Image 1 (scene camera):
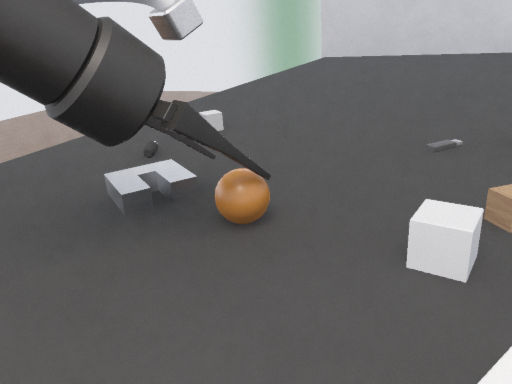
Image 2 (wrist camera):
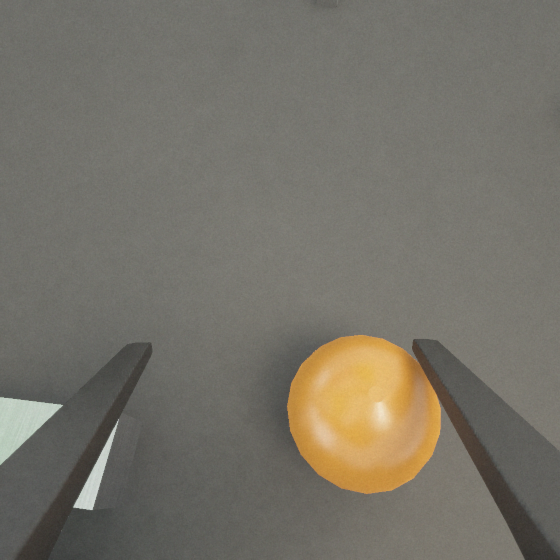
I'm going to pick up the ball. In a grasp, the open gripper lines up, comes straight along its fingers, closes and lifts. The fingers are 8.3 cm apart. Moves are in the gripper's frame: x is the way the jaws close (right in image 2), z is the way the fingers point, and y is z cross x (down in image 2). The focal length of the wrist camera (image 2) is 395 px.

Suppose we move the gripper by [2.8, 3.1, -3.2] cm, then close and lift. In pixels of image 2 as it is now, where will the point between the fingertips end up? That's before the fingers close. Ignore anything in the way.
[386, 505]

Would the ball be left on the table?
Yes
